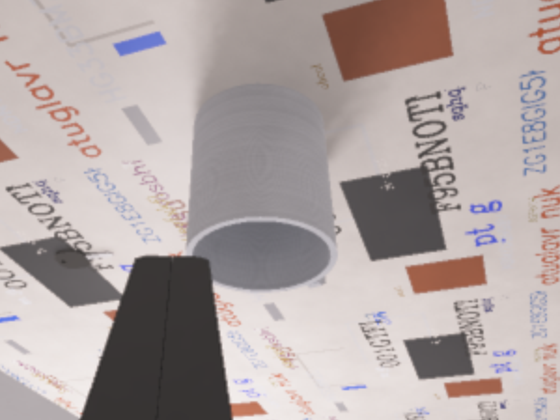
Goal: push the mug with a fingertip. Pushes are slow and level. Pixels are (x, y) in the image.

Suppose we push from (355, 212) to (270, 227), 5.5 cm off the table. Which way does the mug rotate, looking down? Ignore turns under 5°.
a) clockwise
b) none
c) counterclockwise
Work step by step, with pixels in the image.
In the image, it goes mostly left.
The center of mass is at (264, 184). Projected to the push's height, it's at (265, 207).
The push's line passes below the center of mass.
Pushing left, below the center of mass, turns it clockwise.
Answer: a
